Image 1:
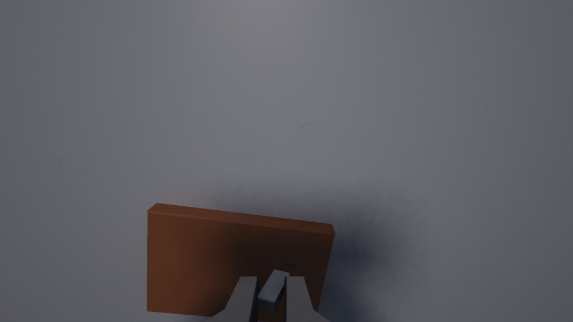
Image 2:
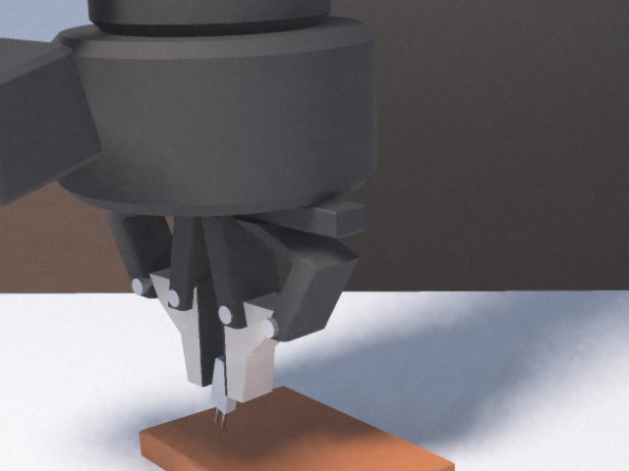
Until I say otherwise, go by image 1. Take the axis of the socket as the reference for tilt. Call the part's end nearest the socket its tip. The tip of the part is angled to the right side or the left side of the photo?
It is angled to the right side.
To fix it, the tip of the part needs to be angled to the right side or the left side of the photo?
It needs to be angled to the left side.
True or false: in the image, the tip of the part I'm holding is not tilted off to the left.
True
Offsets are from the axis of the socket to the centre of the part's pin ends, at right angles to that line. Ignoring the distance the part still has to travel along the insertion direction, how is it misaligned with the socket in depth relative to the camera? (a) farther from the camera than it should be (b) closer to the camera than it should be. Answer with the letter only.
b
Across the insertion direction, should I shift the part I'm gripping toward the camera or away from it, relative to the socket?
I should shift it away from the camera.
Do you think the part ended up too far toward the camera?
Yes
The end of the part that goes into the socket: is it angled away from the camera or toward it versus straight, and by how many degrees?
Away from the camera, 4.7°
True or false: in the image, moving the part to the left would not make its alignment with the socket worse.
False
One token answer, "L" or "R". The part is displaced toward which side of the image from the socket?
L
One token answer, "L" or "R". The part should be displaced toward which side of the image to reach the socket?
R
